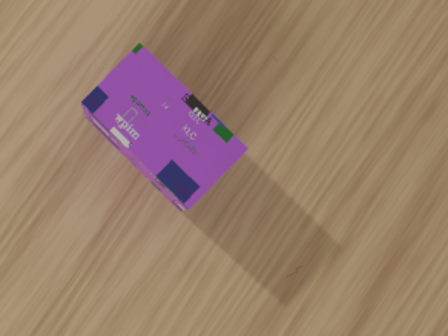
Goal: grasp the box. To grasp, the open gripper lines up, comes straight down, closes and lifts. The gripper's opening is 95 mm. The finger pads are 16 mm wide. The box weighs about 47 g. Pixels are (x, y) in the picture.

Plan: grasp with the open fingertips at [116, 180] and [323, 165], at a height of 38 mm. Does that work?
No
